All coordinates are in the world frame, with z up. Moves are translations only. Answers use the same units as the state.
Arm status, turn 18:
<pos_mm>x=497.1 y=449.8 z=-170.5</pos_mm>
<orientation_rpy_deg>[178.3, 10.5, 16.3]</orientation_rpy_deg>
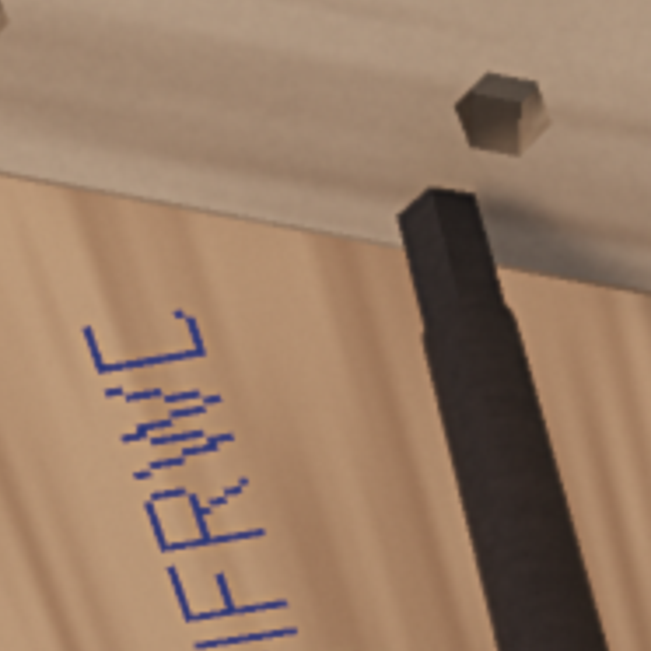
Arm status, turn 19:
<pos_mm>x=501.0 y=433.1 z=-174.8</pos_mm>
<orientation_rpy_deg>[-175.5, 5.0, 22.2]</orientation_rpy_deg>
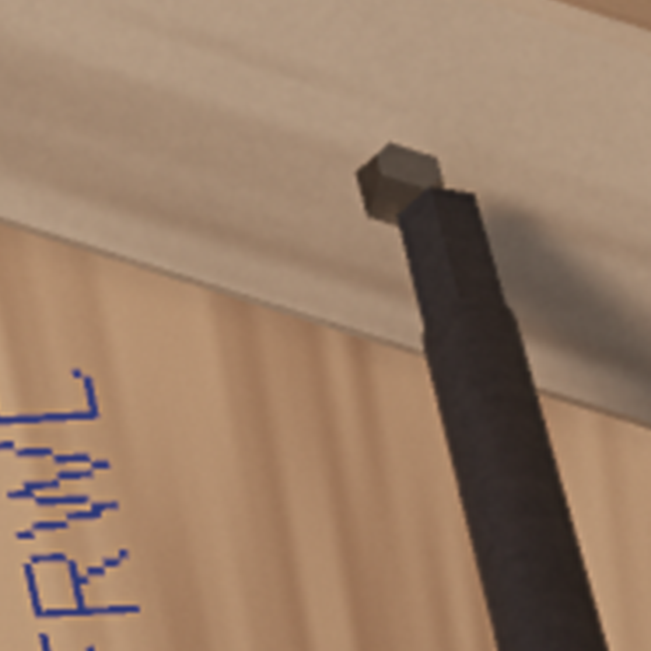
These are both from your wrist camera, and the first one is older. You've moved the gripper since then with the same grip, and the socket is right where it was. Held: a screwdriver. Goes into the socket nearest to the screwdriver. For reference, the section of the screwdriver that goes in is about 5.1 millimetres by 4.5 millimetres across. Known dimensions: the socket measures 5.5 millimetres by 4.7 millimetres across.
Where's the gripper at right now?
x=501.0 y=433.1 z=-174.8

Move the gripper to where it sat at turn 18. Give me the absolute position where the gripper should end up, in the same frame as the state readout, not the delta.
x=497.1 y=449.8 z=-170.5
